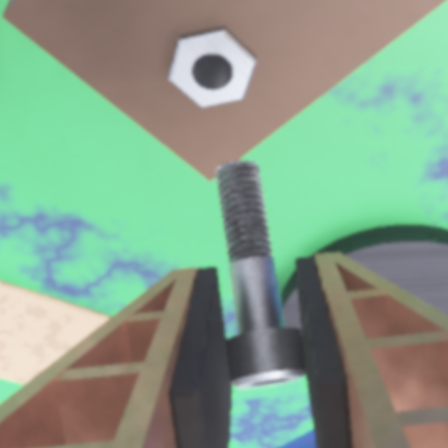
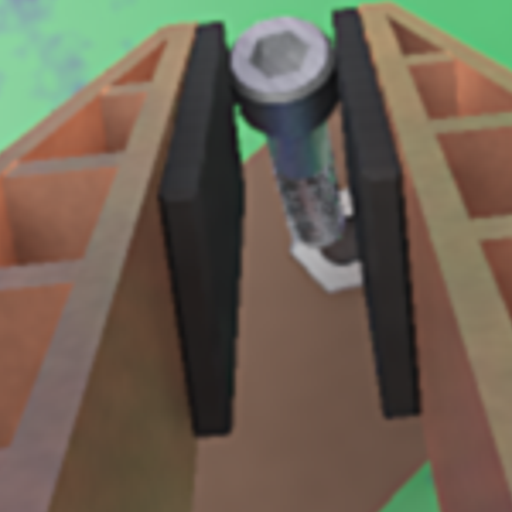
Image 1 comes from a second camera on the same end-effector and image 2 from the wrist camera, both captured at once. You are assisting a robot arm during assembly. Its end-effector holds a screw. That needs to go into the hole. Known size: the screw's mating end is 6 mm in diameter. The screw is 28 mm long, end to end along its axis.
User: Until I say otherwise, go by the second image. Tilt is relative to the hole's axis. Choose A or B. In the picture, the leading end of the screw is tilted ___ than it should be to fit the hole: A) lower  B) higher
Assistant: A
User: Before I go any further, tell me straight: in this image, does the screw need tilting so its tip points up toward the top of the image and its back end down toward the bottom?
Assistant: Yes
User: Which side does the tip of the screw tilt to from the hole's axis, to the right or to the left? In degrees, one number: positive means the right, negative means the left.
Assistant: 7
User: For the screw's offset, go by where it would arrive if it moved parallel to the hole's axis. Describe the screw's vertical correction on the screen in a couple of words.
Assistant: Move it down
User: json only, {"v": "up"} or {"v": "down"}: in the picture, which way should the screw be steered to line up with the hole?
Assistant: {"v": "down"}
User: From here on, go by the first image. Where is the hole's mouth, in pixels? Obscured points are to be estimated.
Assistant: [212, 72]
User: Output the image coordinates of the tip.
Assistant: [237, 168]
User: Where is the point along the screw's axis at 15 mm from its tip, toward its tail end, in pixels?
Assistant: [254, 280]
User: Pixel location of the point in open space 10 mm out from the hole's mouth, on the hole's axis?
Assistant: [212, 110]
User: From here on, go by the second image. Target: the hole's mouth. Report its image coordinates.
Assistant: [342, 240]
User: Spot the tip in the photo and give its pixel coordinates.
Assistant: [317, 223]
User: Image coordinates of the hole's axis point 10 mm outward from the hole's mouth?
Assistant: [345, 240]
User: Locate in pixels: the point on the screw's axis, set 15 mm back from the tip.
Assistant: [298, 140]
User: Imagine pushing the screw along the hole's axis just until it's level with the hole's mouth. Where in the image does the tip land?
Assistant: [315, 225]
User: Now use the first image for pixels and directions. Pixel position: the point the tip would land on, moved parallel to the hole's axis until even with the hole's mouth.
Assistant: [234, 82]
